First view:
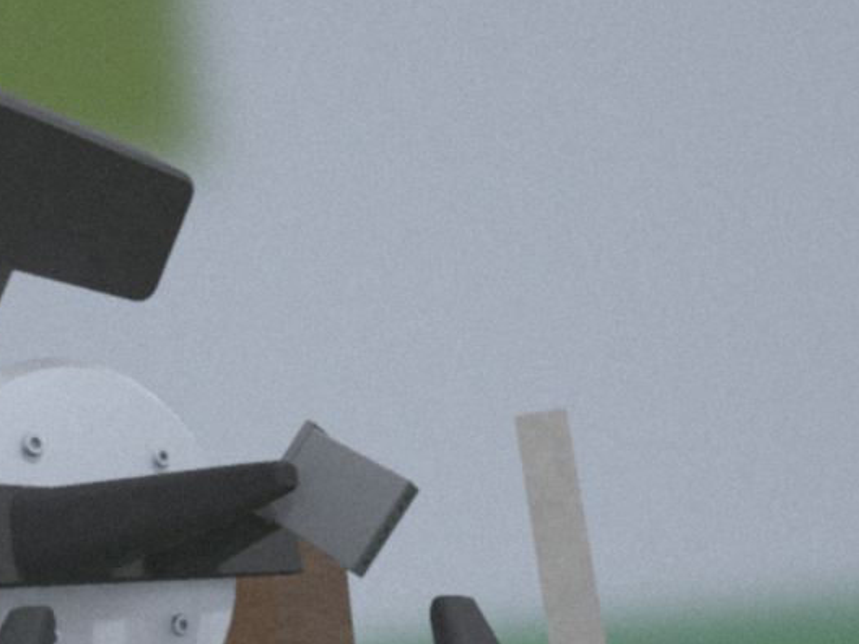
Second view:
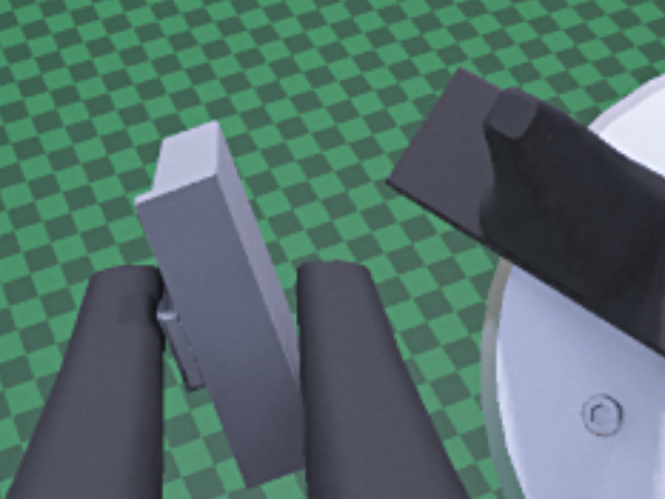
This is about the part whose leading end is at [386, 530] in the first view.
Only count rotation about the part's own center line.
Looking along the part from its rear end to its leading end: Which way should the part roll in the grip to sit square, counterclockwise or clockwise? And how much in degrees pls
clockwise, 19 degrees

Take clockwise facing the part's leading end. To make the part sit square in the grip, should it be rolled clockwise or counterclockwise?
counterclockwise

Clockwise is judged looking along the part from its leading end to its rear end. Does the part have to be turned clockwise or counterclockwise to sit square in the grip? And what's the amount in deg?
counterclockwise, 19 degrees
